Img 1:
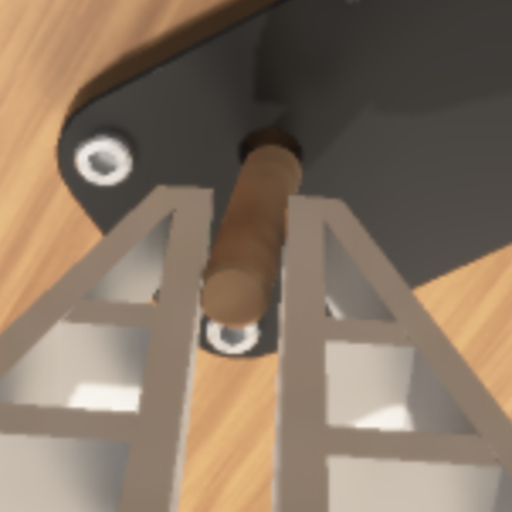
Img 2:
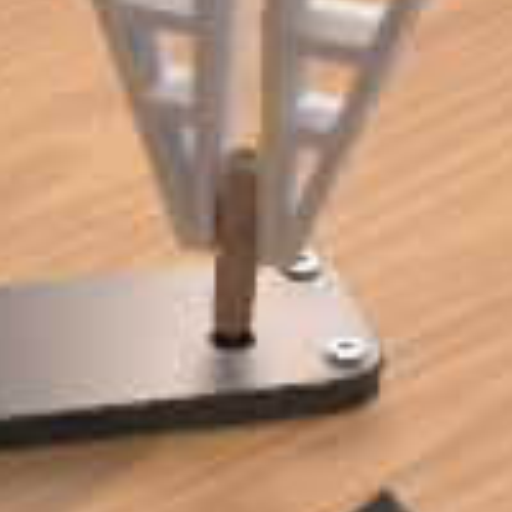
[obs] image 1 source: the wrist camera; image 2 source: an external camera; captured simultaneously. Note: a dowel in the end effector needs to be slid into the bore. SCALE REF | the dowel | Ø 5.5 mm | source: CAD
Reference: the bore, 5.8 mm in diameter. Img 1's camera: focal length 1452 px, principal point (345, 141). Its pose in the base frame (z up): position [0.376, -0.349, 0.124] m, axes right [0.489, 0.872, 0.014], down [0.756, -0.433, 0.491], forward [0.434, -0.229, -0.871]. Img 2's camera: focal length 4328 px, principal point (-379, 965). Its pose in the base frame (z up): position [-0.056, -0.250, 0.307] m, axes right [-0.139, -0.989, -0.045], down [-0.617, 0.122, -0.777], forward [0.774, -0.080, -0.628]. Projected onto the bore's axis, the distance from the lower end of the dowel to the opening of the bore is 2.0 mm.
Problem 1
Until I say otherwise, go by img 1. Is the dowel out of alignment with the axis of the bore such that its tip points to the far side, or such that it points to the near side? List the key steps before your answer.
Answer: If it were straight, the dowel would be seen about 31° from end-on
It's seen about 21° from end-on
Its tail end leans 31 - 21 = 10° to the near side, so its tip points to the far side
Answer: Far side
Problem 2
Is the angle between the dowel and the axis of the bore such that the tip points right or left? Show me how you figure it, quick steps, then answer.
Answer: Tip at (272, 171)
20 mm back along its center line: (245, 256)
If it were straight, that would be at (265, 296)
The difference has a component of 21.5 px left
At about 12.4 px/mm, that's 21.5 / 12.4 = 1.7 mm
Its tail end leans asin(1.7 / 20) = 5° that way, so its tip points right
Answer: Right
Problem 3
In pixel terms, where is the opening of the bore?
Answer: (269, 155)
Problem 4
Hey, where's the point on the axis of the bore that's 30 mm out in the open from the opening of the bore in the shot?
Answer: (257, 350)
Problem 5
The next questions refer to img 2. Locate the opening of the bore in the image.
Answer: (232, 338)
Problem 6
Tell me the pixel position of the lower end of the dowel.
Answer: (231, 323)
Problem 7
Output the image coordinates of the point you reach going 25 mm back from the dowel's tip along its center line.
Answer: (244, 177)
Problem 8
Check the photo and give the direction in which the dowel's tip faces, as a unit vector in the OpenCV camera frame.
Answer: [0.04, 0.64, 0.77]
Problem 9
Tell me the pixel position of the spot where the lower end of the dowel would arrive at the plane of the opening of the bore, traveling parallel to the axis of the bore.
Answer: (231, 335)
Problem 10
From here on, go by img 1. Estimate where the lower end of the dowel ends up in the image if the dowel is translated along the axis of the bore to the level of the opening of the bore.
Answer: (273, 161)
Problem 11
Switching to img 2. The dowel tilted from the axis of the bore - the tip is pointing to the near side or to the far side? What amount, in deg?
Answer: Far side, 11 degrees
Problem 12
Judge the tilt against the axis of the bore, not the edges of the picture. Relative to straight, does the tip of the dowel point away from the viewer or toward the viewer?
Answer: away
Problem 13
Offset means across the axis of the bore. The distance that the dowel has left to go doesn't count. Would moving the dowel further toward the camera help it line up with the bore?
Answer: Yes
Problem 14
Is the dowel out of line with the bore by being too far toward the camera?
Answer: No
